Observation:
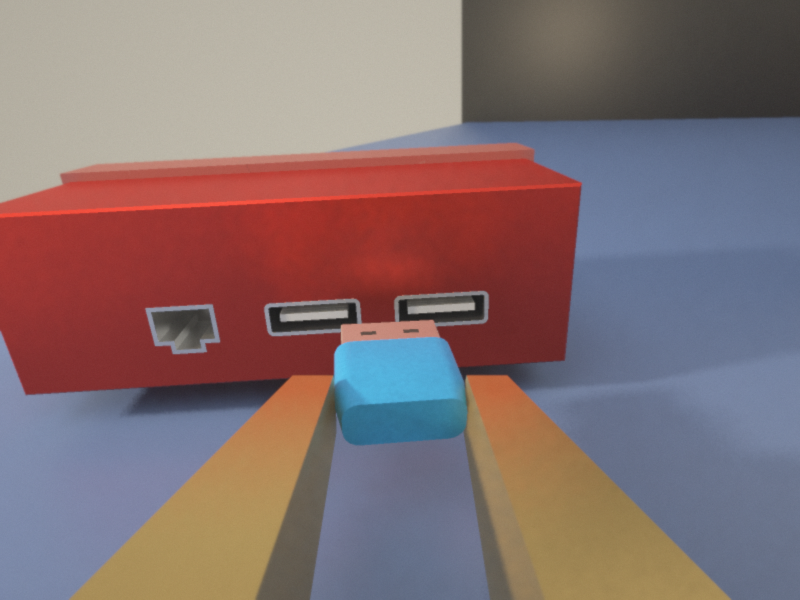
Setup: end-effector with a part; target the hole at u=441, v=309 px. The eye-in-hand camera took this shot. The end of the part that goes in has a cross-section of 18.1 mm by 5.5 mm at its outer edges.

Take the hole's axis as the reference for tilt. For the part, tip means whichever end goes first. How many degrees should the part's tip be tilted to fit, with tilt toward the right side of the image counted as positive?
3°
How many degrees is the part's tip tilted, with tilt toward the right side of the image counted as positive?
-3°
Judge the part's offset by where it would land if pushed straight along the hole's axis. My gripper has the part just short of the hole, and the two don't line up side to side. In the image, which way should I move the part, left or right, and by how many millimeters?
Right, 11.8 mm
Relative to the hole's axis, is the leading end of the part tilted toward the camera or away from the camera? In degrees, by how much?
toward, 3°
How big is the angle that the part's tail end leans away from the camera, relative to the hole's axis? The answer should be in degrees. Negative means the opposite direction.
+3
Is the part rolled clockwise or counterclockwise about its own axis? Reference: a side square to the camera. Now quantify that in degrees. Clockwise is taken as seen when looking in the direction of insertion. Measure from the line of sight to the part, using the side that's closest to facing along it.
clockwise, 10°
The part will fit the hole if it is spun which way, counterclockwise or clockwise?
counterclockwise
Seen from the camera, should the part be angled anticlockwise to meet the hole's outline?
Yes
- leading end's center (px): [387, 334]
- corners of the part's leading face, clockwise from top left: [340, 324], [433, 319], [432, 343], [342, 348]
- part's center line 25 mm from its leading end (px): [403, 414]
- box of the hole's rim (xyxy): [398, 294, 484, 325]
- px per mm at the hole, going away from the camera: 4.2
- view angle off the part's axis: 30°
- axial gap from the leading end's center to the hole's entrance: 10.3 mm
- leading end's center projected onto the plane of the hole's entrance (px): [386, 312]
